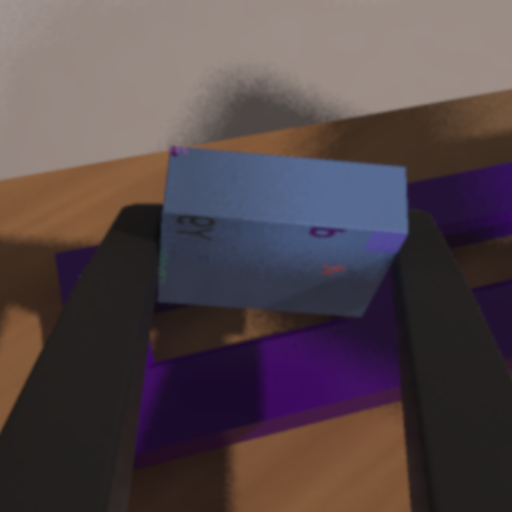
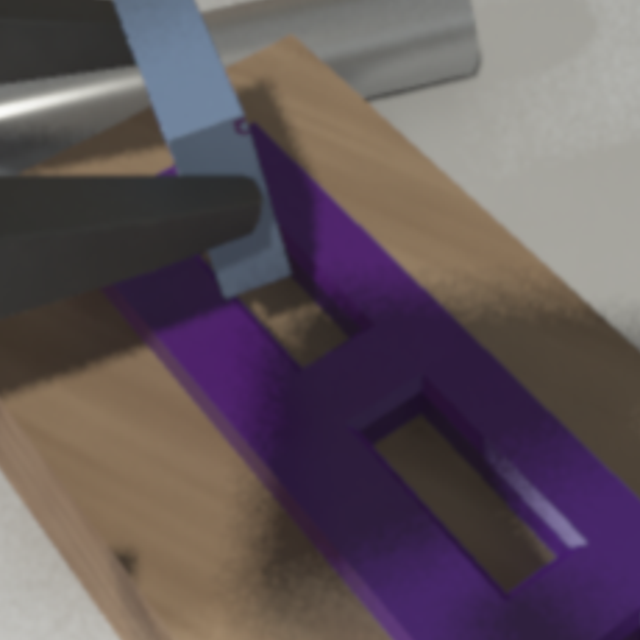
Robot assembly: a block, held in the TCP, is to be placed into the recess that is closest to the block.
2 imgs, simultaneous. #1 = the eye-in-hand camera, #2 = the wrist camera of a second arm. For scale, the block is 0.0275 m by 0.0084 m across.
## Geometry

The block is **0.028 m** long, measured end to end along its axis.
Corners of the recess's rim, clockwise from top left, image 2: (182, 230), (240, 198), (362, 324), (301, 361)
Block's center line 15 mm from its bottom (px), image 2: (198, 124)
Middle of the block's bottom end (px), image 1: (262, 280)
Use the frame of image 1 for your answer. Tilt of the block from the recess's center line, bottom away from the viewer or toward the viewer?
Away
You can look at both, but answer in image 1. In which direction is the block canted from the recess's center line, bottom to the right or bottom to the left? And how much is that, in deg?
2.4° left
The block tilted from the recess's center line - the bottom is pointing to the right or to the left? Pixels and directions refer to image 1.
Left
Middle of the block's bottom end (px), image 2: (225, 205)
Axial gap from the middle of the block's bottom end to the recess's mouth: 17.8 mm
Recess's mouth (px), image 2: (269, 276)
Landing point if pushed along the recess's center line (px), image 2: (241, 295)
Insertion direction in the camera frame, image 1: [-0.10, 0.65, 0.76]
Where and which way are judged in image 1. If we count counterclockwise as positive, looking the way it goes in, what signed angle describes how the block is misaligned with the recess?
-17.3°
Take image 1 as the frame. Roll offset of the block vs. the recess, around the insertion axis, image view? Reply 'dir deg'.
cw 17.3
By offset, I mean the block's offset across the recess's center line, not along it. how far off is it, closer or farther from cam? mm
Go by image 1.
closer, 4.4 mm
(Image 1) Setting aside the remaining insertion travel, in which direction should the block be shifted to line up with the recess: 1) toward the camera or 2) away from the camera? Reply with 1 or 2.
2
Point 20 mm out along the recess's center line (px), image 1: (250, 241)
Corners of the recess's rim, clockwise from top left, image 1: (141, 297), (322, 258), (341, 315), (154, 358)
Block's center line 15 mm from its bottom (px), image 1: (274, 236)
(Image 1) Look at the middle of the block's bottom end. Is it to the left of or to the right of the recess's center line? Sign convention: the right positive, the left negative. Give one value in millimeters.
2.3
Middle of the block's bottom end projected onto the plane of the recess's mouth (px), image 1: (253, 335)
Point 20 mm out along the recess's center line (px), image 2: (254, 173)
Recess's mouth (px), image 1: (242, 306)
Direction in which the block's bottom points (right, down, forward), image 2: [0.11, 0.53, 0.84]
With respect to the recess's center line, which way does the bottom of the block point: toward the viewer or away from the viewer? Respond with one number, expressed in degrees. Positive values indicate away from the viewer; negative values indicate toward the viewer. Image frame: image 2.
2.9
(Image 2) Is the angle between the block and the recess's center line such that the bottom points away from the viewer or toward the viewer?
Away
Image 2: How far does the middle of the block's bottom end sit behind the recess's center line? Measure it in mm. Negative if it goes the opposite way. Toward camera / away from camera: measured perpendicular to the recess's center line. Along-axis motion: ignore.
-2.7
